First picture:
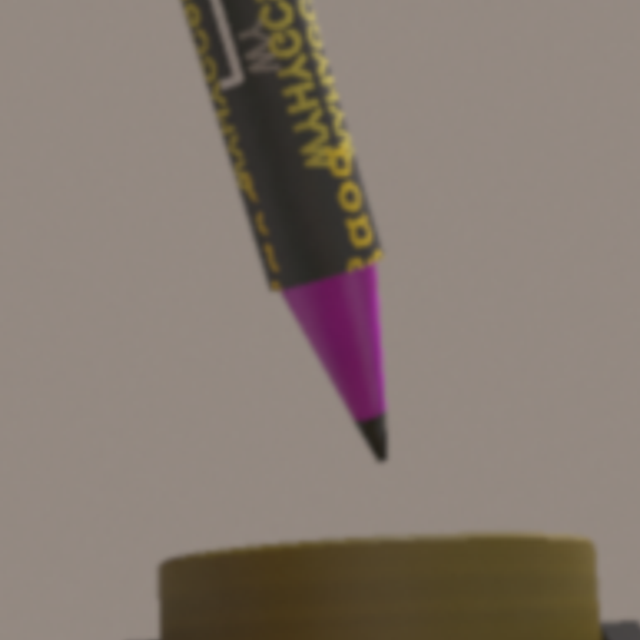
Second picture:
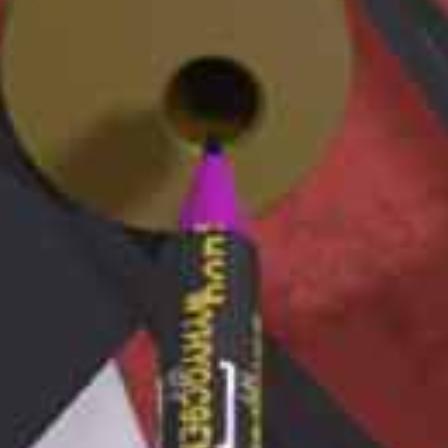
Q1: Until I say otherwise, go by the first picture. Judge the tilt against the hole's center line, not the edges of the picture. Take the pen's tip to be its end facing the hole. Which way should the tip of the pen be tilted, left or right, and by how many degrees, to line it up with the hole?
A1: Left, 13 degrees
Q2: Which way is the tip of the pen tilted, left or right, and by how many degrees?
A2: Right, 13 degrees
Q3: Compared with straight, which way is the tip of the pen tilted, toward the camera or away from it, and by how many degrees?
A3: Away from the camera, 18°
